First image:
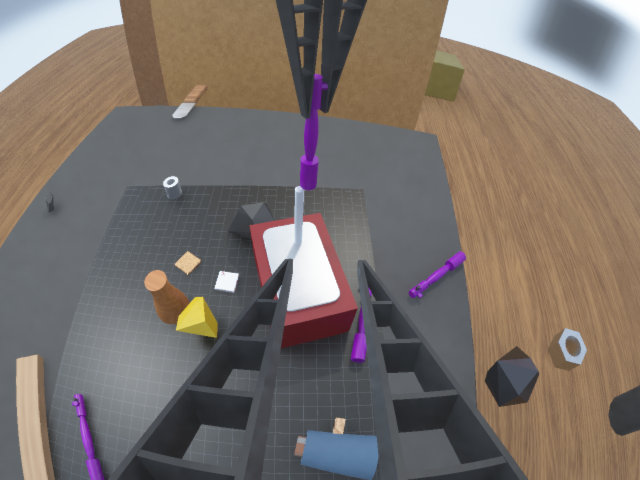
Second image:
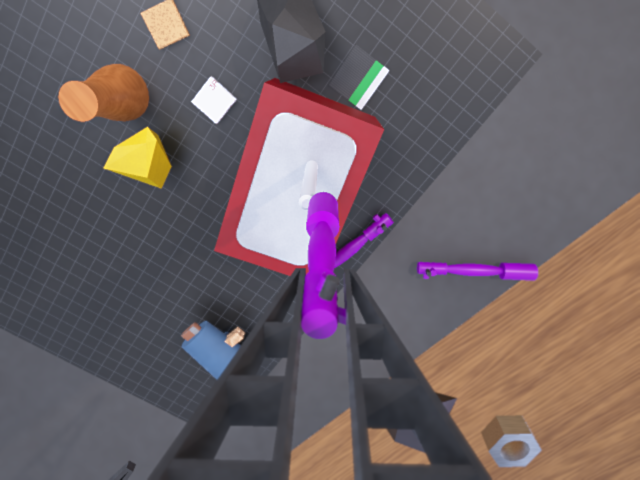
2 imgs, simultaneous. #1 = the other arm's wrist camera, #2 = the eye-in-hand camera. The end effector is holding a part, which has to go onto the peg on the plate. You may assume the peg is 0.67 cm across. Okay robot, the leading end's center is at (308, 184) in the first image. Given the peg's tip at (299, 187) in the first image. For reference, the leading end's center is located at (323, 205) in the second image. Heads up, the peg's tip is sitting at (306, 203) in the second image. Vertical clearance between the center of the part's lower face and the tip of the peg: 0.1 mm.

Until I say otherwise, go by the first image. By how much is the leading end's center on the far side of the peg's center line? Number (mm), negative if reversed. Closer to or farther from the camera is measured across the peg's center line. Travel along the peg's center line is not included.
+3
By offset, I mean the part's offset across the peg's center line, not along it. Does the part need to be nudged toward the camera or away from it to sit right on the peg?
Toward it
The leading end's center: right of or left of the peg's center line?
Right
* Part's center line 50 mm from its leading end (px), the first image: (311, 126)
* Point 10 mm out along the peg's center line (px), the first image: (300, 177)
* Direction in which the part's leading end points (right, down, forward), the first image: [-0.07, 0.62, 0.78]
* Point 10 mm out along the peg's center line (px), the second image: (305, 211)
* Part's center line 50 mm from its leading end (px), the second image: (321, 259)
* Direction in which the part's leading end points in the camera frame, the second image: [0.02, -0.40, 0.92]
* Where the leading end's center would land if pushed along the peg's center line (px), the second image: (323, 205)
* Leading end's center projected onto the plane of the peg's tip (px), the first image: (308, 185)
